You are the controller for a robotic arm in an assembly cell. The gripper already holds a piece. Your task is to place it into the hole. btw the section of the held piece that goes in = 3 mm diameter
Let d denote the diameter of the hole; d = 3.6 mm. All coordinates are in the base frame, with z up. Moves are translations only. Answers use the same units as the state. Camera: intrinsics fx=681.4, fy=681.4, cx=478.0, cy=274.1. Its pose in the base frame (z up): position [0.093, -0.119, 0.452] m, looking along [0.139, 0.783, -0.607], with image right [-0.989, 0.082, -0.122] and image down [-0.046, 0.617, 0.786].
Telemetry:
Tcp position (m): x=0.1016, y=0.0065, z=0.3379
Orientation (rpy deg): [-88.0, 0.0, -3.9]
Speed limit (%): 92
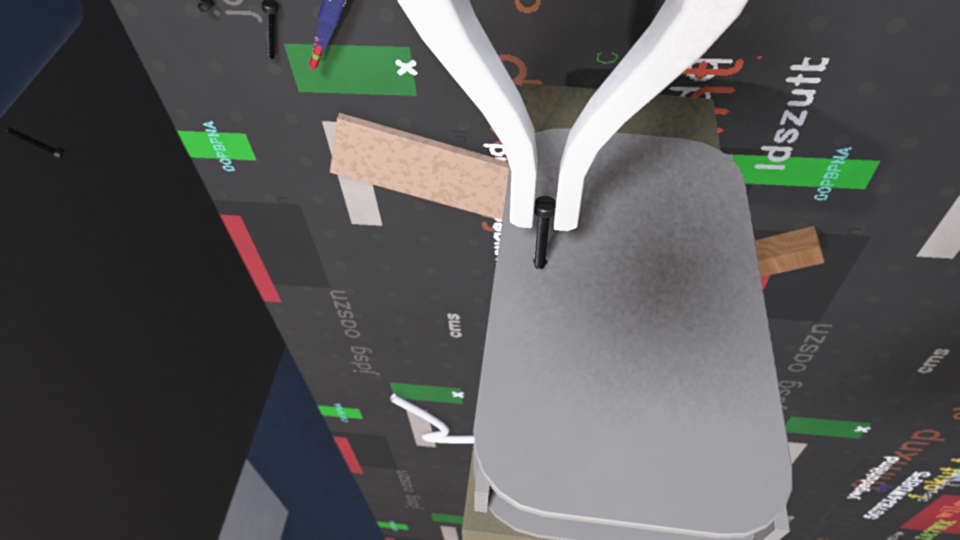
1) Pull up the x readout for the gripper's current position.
0.1016 m
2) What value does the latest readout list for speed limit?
92%
